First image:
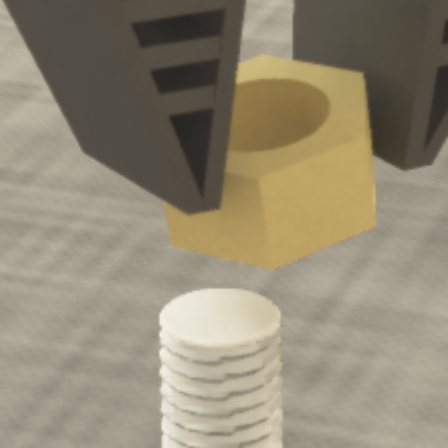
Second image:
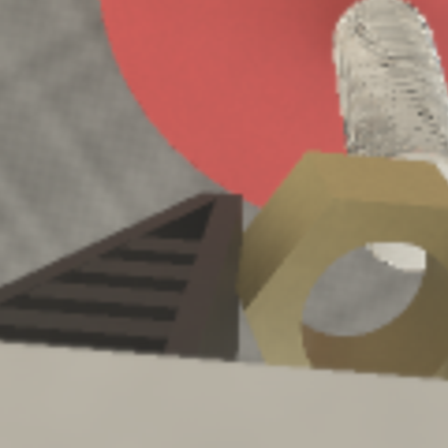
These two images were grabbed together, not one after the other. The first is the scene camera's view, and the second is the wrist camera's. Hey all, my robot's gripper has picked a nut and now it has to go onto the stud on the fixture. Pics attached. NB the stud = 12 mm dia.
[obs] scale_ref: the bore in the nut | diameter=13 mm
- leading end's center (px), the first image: (274, 206)
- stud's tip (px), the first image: (220, 313)
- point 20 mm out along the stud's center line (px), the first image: (216, 119)
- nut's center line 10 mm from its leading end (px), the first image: (261, 116)
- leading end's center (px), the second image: (351, 263)
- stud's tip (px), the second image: (418, 214)
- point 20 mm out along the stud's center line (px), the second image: (442, 331)
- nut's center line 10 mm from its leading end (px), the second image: (381, 319)
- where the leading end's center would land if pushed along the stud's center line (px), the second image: (346, 213)
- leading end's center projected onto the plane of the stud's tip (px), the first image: (274, 294)
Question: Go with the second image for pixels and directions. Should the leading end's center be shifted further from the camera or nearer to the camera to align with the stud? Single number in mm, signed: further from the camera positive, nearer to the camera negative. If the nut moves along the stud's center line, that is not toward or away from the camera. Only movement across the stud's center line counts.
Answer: 1.1
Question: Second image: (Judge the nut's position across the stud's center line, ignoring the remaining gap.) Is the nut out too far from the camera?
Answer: No
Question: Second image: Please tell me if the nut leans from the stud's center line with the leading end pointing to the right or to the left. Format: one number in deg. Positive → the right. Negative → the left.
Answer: -11
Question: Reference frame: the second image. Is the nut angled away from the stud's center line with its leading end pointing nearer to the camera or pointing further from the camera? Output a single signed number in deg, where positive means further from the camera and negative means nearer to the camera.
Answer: 1
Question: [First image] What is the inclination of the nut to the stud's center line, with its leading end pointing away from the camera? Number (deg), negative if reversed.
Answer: 8
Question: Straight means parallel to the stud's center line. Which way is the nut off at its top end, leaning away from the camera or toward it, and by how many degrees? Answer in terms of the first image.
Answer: Toward the camera, 8°
